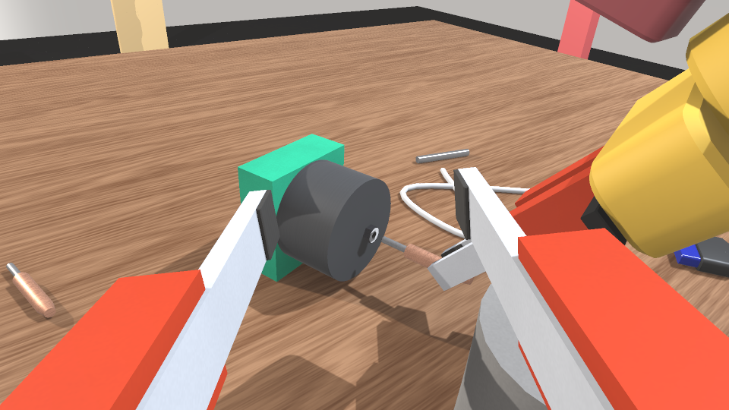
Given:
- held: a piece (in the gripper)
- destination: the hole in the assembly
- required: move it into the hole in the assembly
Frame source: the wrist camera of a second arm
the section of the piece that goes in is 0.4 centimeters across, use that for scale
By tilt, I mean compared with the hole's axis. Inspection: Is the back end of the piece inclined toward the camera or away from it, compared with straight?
The back end is inclined 3° toward the camera.
